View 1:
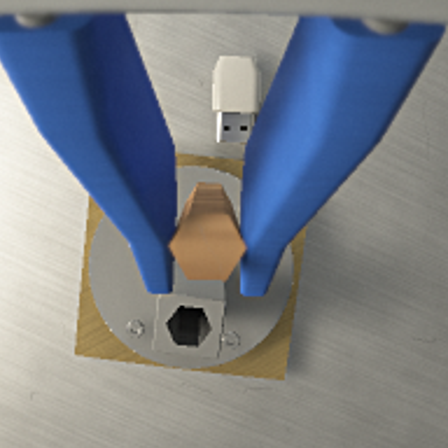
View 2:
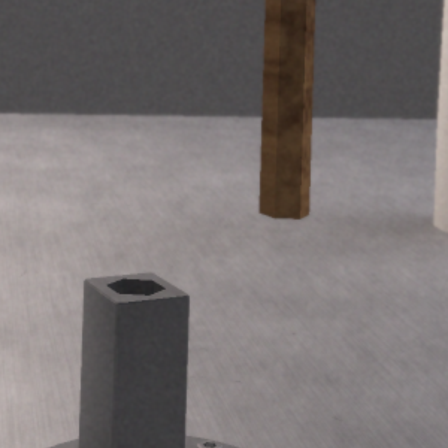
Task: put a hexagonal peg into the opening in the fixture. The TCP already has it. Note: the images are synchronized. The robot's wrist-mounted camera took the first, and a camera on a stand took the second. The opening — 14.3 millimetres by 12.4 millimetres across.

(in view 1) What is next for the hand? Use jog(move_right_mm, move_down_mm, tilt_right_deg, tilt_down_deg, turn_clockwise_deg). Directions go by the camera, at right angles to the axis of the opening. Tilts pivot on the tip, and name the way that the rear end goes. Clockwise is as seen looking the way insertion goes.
jog(-5.8, 39.5, 0, 0, 5)
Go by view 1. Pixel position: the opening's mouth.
(189, 326)
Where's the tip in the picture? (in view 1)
(208, 202)
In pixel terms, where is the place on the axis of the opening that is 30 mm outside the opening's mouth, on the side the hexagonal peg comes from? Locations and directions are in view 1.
(185, 355)
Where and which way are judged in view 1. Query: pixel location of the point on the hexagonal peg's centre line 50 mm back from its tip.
(208, 223)
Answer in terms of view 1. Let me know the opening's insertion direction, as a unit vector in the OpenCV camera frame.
[0.05, -0.10, 0.99]
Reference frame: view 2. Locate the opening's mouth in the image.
(135, 286)
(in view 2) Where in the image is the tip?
(284, 213)
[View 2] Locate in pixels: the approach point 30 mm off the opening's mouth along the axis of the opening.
(139, 159)
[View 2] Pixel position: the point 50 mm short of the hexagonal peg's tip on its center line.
(290, 13)
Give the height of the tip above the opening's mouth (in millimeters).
14.9 mm
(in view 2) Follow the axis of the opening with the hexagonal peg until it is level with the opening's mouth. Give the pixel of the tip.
(282, 273)
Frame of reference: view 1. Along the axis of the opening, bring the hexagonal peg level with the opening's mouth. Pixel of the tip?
(208, 197)
